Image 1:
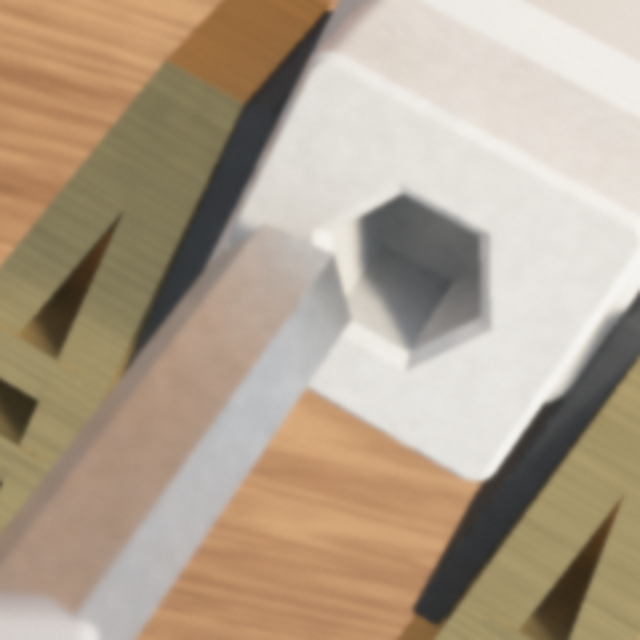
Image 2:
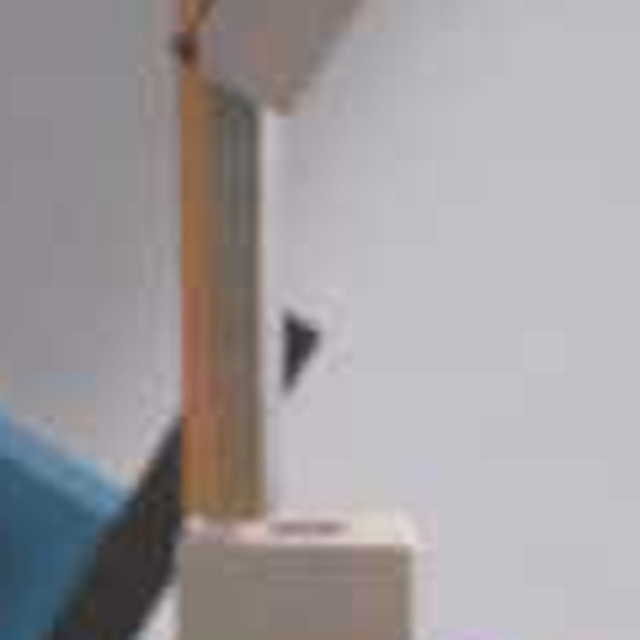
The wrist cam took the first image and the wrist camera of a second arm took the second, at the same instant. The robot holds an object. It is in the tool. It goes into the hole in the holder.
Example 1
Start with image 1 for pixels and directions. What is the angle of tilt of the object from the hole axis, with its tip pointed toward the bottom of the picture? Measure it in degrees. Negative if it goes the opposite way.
-9.5
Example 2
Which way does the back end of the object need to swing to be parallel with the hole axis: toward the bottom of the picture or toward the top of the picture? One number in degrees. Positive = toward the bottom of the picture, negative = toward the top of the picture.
-9.5
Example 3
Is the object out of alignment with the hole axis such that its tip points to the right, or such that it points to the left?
right
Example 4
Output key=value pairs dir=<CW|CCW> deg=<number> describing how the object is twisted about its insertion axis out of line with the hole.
dir=CCW deg=7.3
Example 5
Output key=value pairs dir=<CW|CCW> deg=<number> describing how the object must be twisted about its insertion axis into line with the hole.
dir=CW deg=7.3
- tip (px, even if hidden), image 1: (285, 283)
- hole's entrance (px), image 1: (401, 279)
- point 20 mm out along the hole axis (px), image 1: (255, 493)
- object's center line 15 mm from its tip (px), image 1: (145, 476)
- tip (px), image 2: (234, 513)
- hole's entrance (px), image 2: (296, 527)
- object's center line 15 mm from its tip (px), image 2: (231, 310)
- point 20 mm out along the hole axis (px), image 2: (296, 255)
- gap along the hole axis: 1.4 mm
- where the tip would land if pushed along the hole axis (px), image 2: (234, 532)
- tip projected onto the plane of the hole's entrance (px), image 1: (295, 271)
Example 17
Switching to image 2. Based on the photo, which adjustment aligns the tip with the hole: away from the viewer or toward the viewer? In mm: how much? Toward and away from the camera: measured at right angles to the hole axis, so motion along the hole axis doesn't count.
2.3 mm away
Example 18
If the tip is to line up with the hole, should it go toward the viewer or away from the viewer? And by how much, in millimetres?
2.3 mm away
